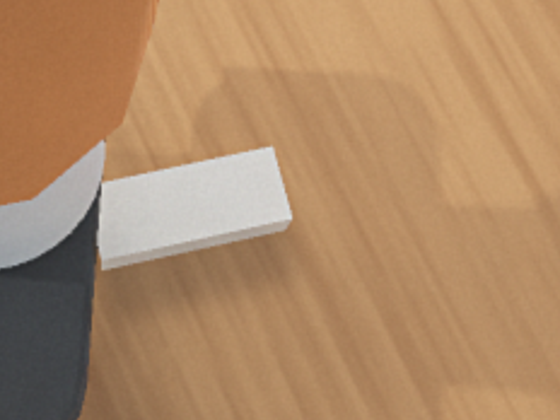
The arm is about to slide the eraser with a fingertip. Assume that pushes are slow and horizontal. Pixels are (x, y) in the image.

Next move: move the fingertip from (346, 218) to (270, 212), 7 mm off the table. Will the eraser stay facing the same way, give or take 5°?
Yes.
